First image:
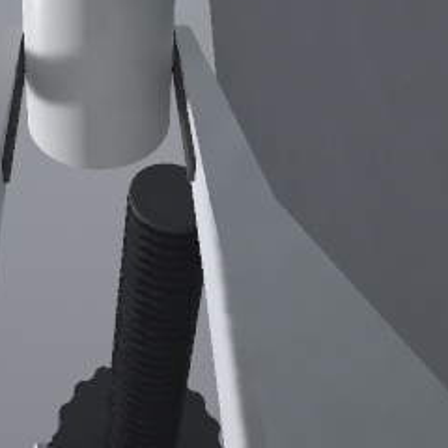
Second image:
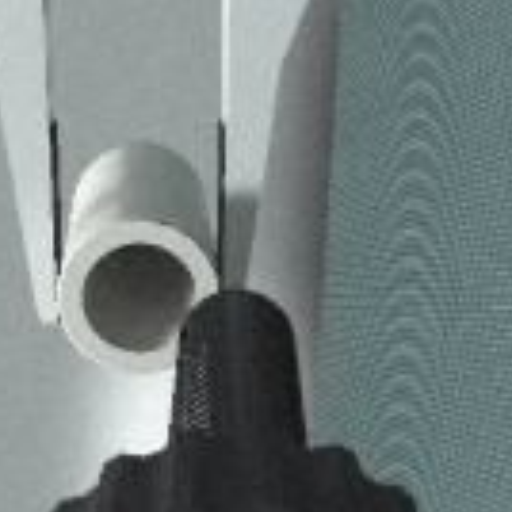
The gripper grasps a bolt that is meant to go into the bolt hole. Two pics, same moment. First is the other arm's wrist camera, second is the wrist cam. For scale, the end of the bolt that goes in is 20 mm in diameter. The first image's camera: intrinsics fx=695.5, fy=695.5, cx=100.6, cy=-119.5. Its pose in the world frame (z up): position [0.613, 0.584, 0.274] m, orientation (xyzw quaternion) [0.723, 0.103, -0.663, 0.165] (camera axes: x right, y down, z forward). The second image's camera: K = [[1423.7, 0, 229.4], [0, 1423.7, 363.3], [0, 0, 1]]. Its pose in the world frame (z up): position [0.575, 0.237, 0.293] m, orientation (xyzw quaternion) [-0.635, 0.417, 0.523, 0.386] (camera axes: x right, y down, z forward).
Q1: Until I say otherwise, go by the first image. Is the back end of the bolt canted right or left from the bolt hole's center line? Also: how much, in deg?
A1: left, 3 degrees
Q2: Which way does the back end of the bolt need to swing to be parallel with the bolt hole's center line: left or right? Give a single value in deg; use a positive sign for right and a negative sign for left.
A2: 3
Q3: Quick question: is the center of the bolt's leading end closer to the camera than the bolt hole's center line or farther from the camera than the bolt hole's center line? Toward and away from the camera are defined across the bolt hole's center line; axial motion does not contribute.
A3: farther
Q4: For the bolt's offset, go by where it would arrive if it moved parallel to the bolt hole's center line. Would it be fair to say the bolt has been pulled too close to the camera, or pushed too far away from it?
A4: pushed
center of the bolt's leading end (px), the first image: (171, 193)
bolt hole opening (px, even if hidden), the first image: (98, 118)
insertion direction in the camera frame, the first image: [0.00, -0.93, -0.37]
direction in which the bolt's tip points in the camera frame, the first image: [0.06, -0.93, -0.37]
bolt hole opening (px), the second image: (139, 298)
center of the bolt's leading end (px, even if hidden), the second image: (236, 342)
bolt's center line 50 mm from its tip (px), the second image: (237, 467)
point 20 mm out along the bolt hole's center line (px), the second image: (139, 335)
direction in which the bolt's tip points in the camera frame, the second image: [0.00, -0.35, 0.94]
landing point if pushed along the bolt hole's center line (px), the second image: (229, 302)
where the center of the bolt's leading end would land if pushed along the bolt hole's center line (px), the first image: (175, 115)
